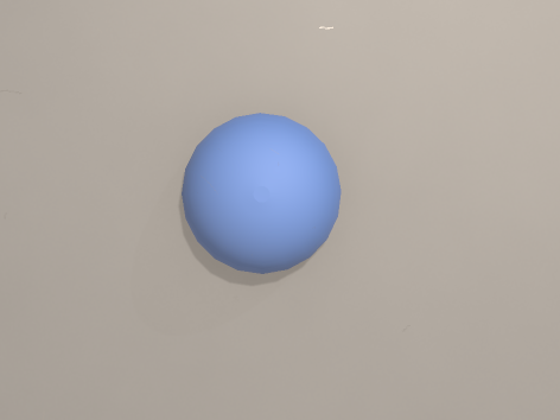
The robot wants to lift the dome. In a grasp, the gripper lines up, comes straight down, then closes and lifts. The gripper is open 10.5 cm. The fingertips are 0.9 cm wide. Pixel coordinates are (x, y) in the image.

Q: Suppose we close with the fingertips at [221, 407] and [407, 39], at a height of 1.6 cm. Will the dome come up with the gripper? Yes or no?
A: No
